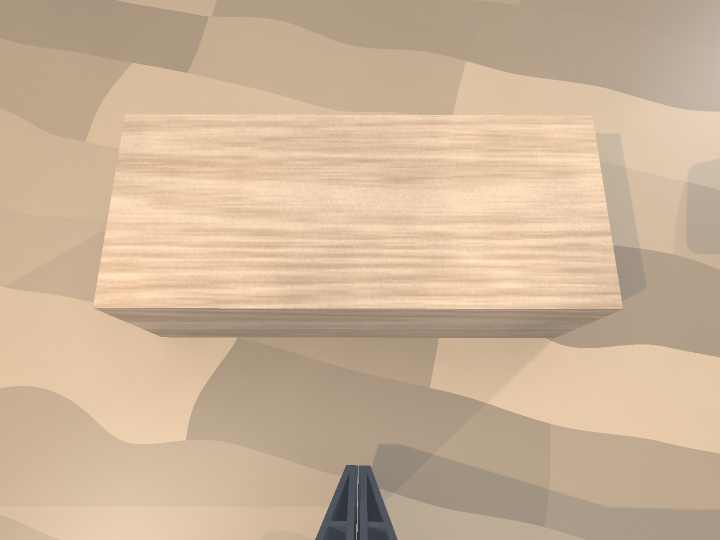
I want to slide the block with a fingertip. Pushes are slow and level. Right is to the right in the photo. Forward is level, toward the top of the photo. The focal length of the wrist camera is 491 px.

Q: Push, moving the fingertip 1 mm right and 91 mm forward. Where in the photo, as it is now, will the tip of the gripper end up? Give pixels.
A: (359, 218)

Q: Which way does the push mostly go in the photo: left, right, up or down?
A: up

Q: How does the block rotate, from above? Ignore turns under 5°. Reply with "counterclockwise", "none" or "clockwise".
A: none

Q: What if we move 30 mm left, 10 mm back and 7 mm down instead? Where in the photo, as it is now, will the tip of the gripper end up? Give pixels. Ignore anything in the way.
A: (263, 518)
